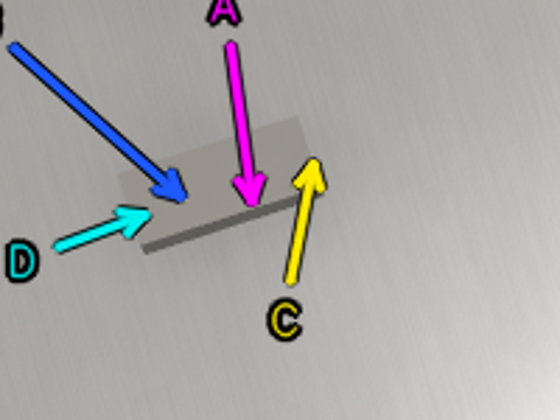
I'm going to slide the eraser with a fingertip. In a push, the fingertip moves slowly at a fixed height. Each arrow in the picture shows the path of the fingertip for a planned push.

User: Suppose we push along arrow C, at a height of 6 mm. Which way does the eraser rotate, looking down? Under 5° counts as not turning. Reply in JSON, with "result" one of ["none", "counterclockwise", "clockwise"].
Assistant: {"result": "counterclockwise"}
